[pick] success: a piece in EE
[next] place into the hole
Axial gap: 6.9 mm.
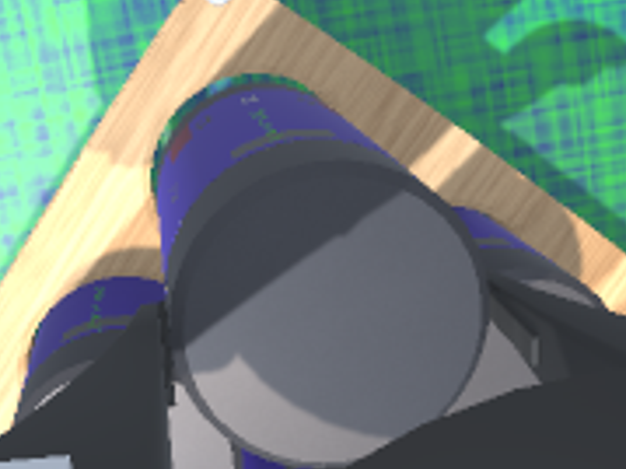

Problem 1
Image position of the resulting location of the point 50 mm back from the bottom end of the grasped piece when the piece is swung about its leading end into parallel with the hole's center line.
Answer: (290, 230)

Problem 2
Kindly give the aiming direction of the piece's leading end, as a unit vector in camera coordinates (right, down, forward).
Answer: [-0.07, -0.34, 0.94]

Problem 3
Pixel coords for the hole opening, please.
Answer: (257, 179)

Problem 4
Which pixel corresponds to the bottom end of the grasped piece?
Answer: (260, 184)

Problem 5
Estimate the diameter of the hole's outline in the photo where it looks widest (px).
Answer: 211 px

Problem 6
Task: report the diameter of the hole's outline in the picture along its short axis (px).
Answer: 206 px

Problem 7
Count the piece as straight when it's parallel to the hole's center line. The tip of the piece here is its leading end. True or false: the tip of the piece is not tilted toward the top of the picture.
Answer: False

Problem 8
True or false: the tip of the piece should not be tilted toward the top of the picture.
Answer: True

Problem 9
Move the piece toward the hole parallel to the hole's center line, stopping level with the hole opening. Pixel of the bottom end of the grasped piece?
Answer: (257, 179)

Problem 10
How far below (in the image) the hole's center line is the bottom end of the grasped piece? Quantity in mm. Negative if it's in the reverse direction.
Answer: -0.1

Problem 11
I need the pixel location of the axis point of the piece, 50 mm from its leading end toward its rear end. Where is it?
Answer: (290, 241)
